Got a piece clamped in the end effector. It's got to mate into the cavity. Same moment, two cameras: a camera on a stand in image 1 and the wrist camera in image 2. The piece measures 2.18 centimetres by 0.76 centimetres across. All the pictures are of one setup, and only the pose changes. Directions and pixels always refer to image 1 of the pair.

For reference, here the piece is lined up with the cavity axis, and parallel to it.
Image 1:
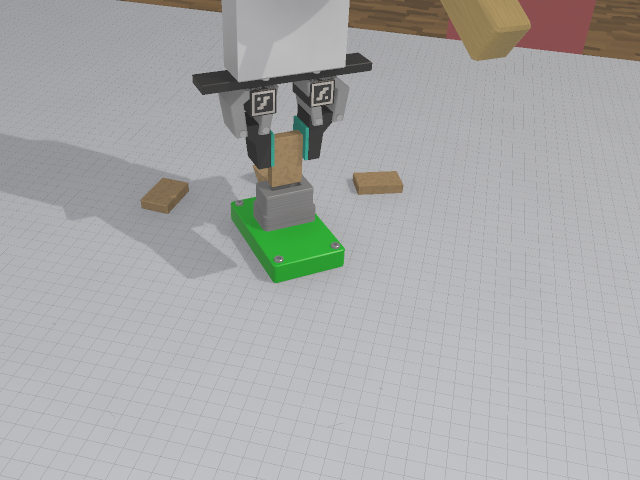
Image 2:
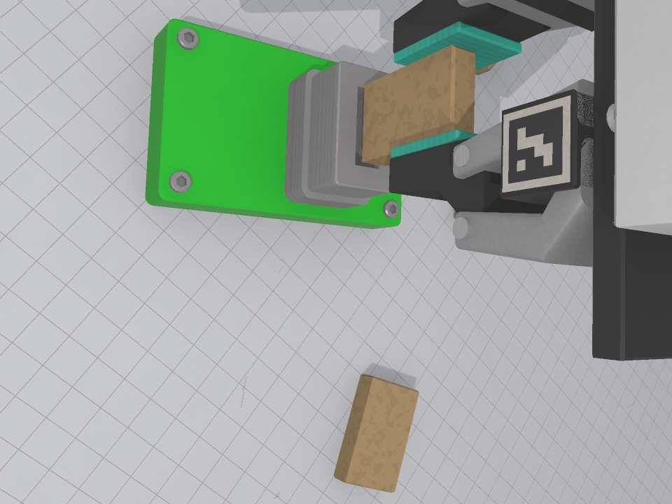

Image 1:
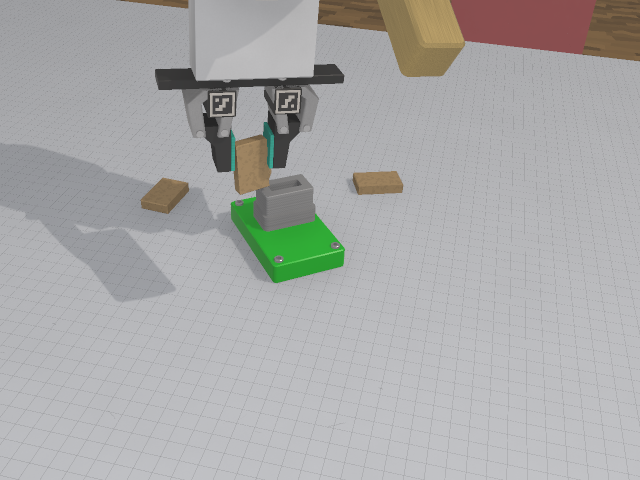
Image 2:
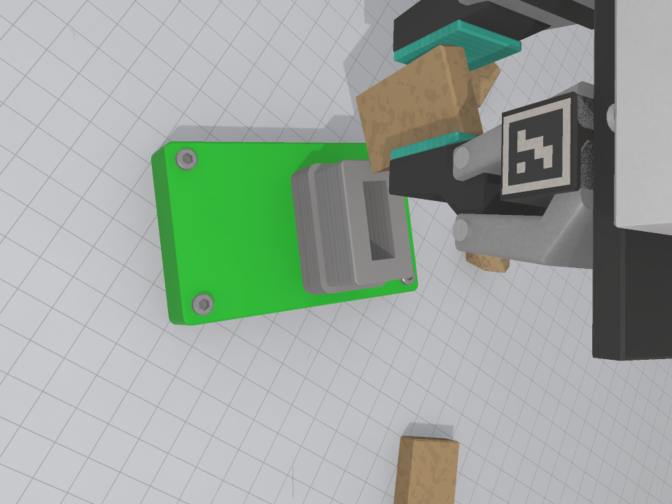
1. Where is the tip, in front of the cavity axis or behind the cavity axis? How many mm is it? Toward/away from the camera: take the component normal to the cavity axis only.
in front, 9.5 mm
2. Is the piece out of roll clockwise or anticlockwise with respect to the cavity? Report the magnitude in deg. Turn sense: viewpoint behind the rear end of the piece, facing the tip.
anticlockwise, 5°
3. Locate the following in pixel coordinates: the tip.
(252, 188)
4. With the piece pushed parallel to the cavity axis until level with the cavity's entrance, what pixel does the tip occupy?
(252, 192)
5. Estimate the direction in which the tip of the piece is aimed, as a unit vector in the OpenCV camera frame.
[0.01, 0.80, 0.60]

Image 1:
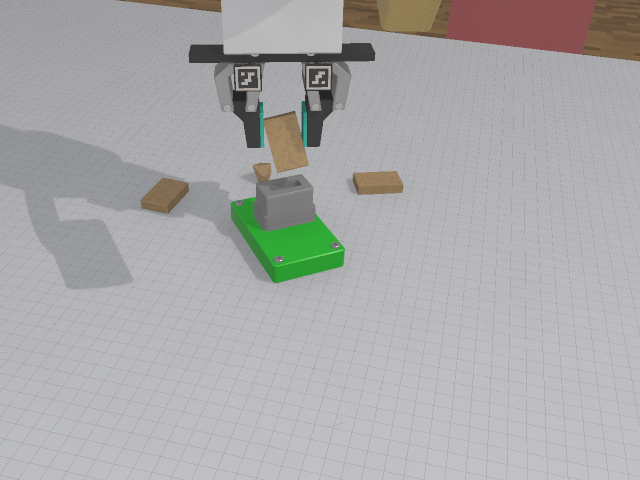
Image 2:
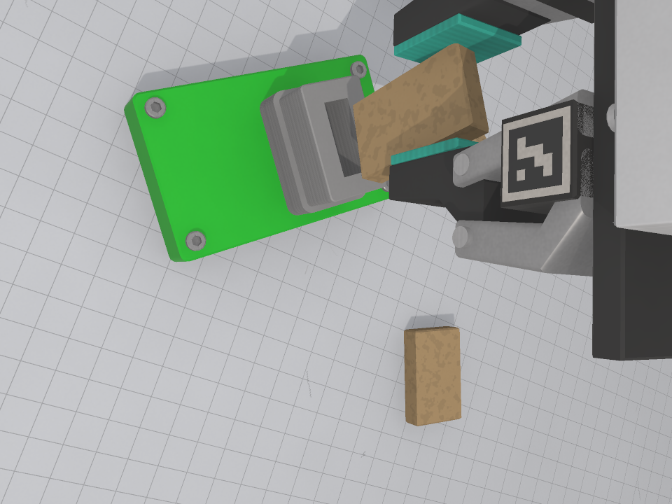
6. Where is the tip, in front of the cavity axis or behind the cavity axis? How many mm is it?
in front, 1.6 mm
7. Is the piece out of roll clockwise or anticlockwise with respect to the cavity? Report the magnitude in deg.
clockwise, 21°
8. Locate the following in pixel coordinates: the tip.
(292, 167)
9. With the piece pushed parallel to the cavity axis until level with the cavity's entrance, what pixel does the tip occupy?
(292, 186)
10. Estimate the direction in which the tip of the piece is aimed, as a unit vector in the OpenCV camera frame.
[0.24, 0.89, 0.39]
